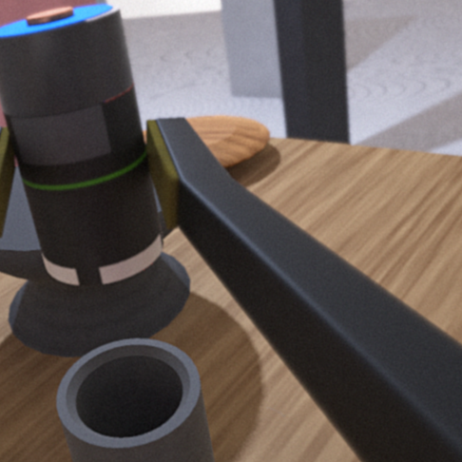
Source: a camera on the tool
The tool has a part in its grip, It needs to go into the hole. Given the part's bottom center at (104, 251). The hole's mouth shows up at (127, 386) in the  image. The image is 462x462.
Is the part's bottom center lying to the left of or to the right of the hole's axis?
Right
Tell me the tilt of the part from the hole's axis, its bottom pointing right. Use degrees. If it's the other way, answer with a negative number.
0
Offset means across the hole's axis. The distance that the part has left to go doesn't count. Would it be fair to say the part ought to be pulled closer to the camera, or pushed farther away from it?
pushed
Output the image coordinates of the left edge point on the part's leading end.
(45, 265)
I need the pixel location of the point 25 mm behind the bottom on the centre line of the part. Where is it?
(79, 144)
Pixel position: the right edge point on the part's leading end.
(162, 237)
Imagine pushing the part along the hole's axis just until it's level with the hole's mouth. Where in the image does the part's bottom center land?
(136, 390)
